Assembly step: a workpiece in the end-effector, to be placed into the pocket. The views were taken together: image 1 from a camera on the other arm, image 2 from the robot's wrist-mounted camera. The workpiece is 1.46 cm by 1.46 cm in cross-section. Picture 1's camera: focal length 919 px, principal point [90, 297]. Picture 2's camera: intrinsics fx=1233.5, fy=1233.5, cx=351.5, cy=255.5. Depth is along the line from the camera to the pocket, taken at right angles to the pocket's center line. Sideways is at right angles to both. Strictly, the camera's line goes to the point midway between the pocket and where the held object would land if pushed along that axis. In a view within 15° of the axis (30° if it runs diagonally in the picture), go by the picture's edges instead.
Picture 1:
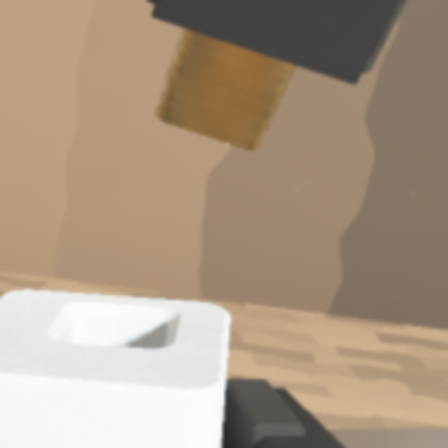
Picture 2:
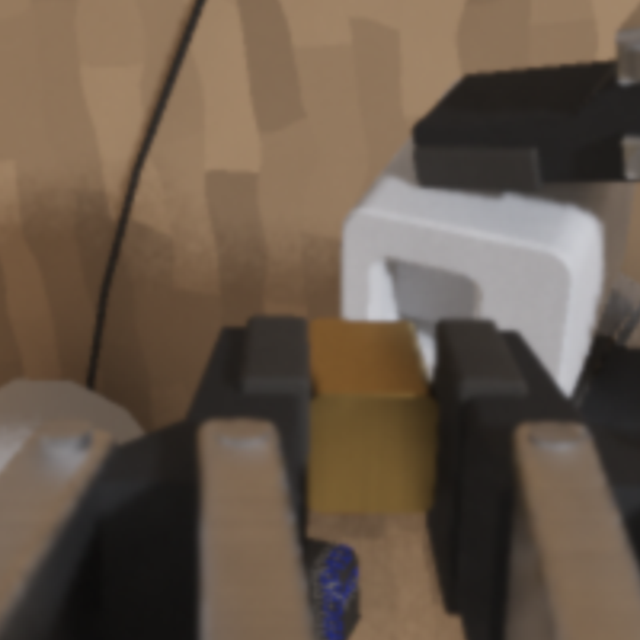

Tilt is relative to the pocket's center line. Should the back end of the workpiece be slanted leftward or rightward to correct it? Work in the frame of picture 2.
It should be slanted leftward.

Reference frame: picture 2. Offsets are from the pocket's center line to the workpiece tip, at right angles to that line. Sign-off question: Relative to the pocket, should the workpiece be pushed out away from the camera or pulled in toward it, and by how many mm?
Out away from the camera, 12 mm

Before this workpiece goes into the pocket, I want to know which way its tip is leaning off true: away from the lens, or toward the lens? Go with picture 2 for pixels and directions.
Away from the lens
